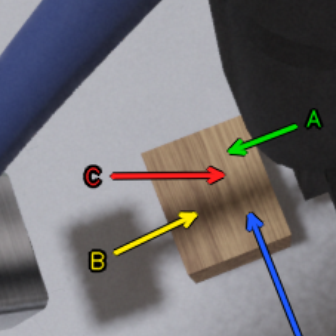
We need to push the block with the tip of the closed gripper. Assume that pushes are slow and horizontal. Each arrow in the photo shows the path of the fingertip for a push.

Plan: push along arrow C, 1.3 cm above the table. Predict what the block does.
It slides, and turns clockwise by about 25° (seen from above).
